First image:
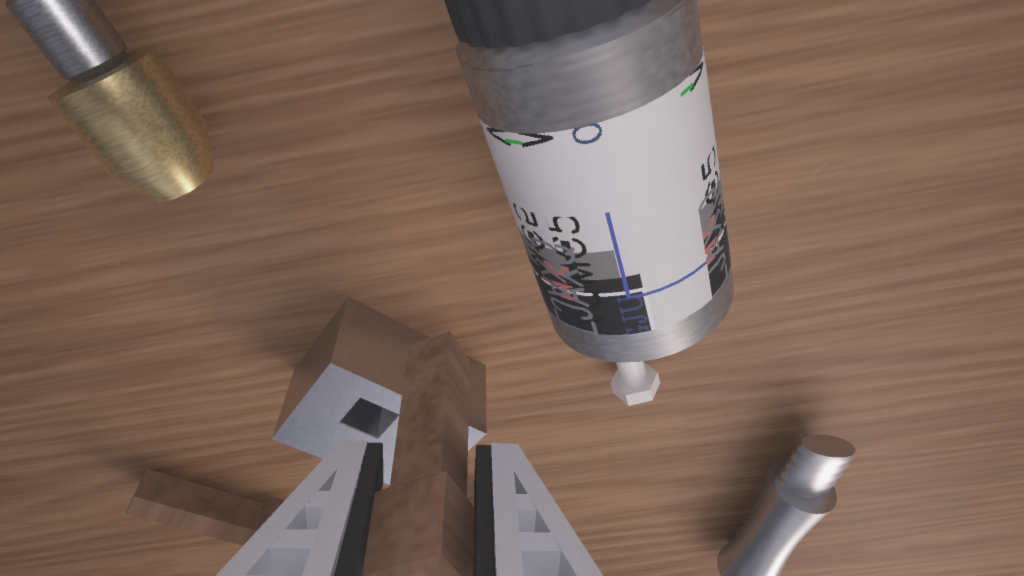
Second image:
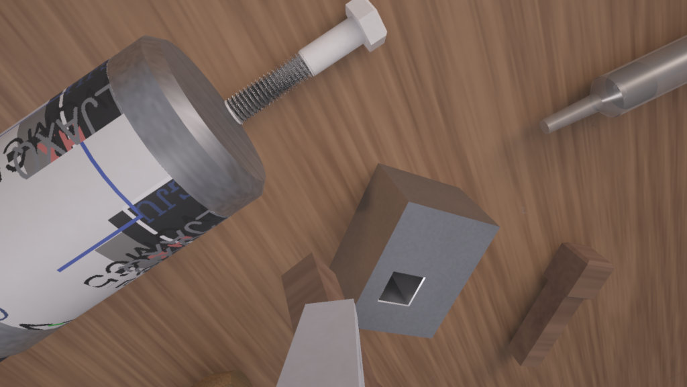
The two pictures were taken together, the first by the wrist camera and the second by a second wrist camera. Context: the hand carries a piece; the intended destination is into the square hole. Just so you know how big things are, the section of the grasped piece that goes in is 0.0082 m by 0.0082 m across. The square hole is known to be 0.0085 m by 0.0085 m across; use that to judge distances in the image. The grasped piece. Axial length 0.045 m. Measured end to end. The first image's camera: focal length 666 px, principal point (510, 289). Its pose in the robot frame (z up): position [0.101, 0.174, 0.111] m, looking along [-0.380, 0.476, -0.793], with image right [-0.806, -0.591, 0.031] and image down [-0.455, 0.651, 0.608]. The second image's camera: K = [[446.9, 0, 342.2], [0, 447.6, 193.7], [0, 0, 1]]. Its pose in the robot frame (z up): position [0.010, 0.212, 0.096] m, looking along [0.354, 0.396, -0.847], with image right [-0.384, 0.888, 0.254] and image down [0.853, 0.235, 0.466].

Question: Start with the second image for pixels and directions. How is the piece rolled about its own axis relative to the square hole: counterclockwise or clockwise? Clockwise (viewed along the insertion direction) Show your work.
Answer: Across its tip, its midline runs from (293, 285) to (323, 262)
Matched to the square hole, that would run from (301, 289) to (315, 258)
So it's rolled about 31° clockwise
=> clockwise
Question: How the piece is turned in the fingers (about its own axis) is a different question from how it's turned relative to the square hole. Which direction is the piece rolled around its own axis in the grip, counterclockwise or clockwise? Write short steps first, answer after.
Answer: Across its tip, its midline runs from (293, 285) to (323, 262)
Square in the fingers, that would run from (289, 279) to (327, 268)
So it's rolled about 27° counterclockwise
=> counterclockwise
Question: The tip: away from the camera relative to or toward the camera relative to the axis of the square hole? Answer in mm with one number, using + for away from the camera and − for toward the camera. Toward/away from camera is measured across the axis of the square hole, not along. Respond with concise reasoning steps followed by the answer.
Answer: The second image: tip at (308, 274), square hole at (401, 289)
The first image: tip at (439, 352), square hole at (368, 418)
Let g be the gap along the axis, d the offset away from the second image's camera, and s the offset to the right in the second image
s ≈ -17.6 mm
In the second image it looks -12.0 mm out along the axis: 0.72 g + 0.69 d + 0.08 s = -12.0
In the first image it looks 10.3 mm across the axis (right is positive): -0.94 d + 0.35 s = 10.3
Solving: g = 2.1 mm, d = -17.5 mm
=> -17.5
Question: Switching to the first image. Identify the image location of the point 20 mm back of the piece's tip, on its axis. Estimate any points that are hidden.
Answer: (432, 439)
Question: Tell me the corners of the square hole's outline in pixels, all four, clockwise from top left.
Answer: (360, 398), (398, 415), (377, 438), (339, 422)
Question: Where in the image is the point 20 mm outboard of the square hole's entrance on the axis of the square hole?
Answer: (353, 505)
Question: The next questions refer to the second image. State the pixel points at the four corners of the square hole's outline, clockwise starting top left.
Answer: (394, 272), (424, 278), (408, 305), (378, 300)
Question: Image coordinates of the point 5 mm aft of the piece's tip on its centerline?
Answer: (313, 289)
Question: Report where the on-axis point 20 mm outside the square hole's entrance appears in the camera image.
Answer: (438, 354)
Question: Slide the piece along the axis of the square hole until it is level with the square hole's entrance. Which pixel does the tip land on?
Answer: (306, 268)
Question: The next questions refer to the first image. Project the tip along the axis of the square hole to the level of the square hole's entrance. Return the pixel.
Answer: (440, 344)
